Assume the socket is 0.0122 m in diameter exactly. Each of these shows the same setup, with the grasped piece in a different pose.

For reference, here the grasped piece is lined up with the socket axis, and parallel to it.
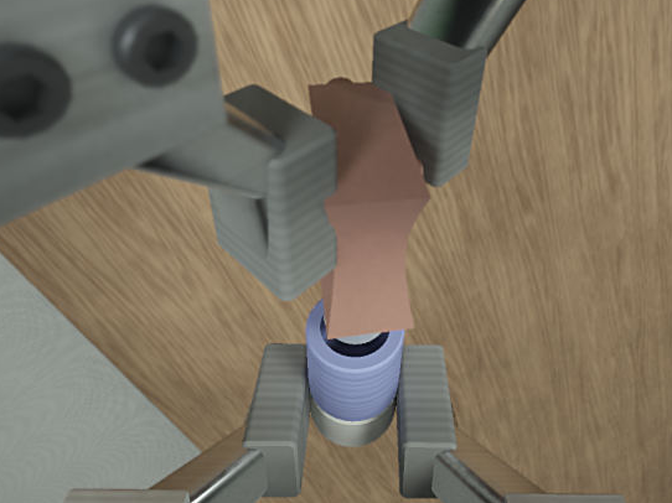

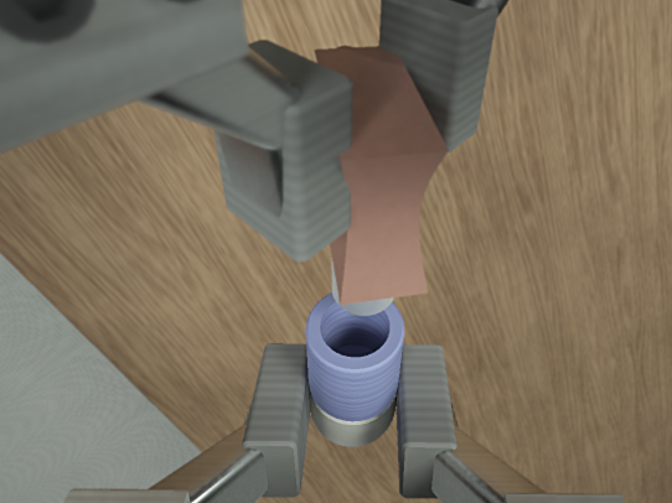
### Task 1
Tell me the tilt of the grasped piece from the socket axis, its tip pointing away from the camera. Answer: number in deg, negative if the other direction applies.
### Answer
0
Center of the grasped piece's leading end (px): [363, 290]
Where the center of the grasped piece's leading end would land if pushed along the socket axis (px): [362, 317]

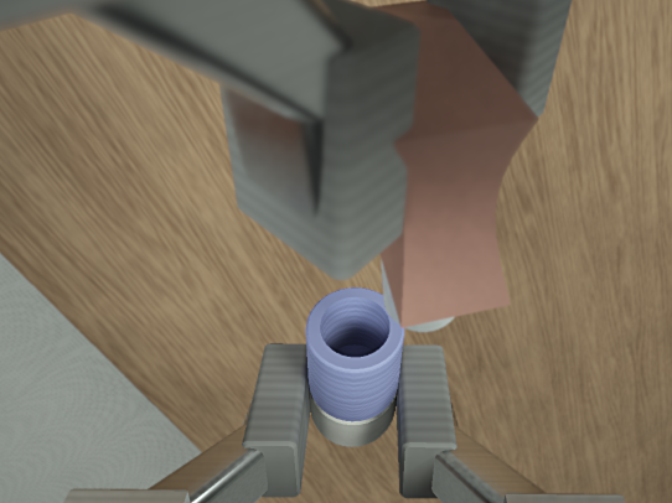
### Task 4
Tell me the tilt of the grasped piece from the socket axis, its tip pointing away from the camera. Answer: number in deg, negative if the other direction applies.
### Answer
1
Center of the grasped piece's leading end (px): [421, 300]
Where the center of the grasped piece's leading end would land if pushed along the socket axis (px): [411, 374]

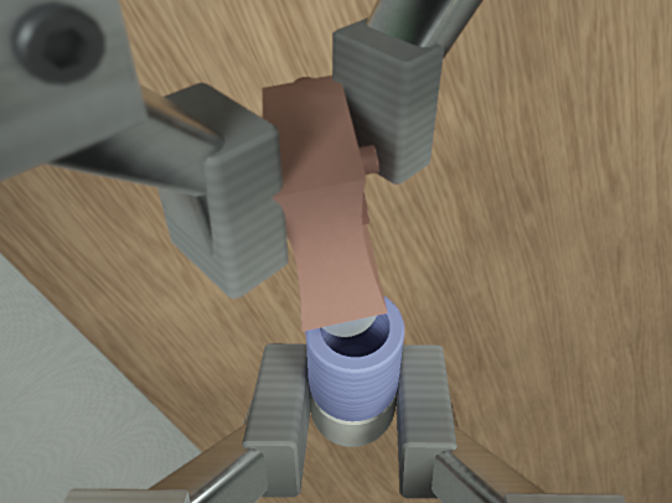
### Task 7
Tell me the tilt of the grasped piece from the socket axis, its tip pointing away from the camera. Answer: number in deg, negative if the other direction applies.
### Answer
-1
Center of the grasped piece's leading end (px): [348, 311]
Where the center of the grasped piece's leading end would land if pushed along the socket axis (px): [347, 319]

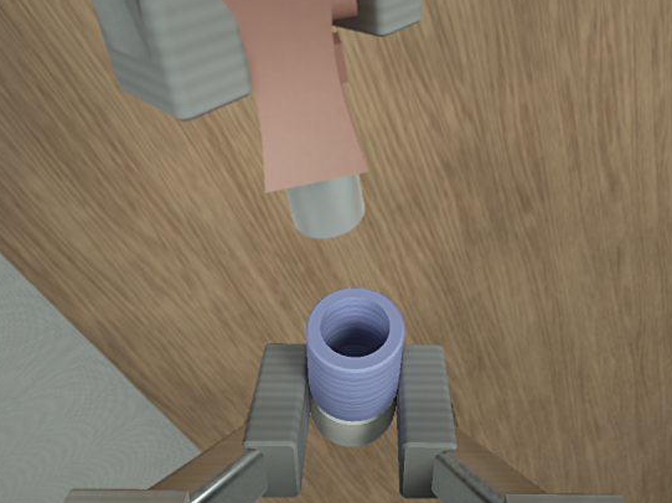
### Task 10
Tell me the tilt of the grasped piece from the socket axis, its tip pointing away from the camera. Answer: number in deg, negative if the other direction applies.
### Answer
-7
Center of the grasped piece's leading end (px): [329, 216]
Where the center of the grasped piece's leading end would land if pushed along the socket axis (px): [331, 319]

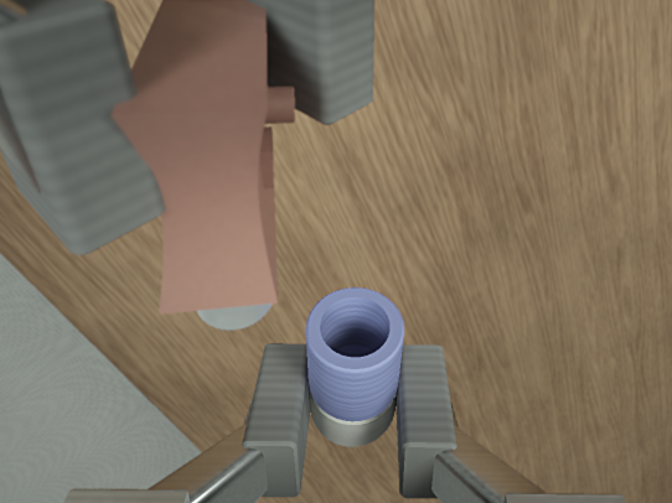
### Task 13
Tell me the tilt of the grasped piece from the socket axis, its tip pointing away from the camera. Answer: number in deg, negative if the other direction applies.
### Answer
-1
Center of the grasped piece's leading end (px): [236, 299]
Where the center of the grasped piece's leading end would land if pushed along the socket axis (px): [248, 372]

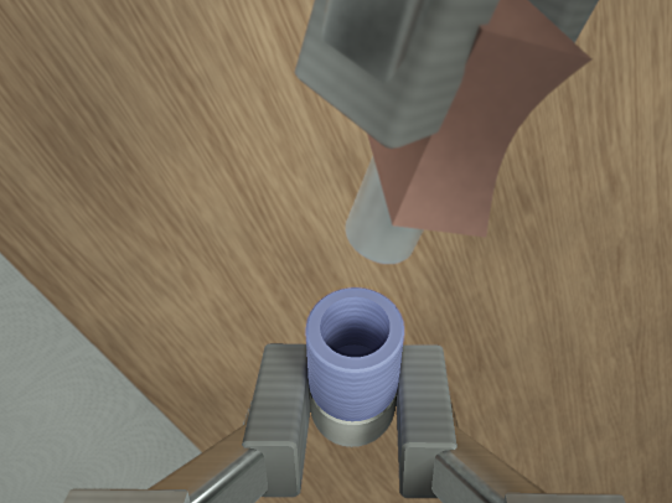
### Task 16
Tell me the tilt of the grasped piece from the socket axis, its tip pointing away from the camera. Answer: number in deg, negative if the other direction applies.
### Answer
-3
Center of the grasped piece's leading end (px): [378, 237]
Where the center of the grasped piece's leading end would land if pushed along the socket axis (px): [373, 332]

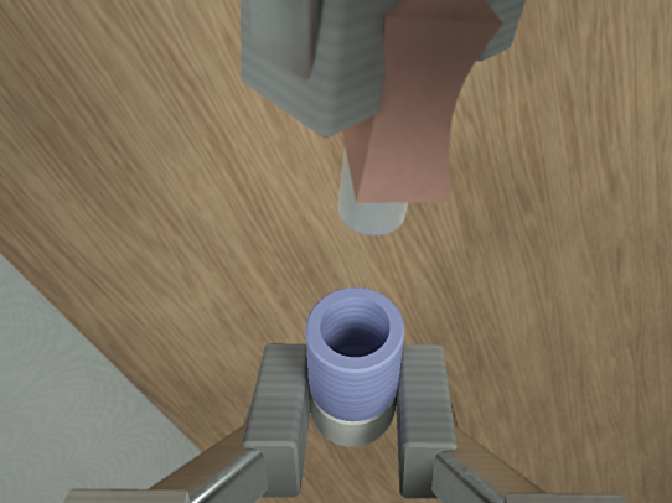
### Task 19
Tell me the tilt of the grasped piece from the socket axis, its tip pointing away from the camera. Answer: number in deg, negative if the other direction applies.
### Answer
1
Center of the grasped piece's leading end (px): [371, 211]
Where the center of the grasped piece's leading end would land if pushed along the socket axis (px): [366, 303]
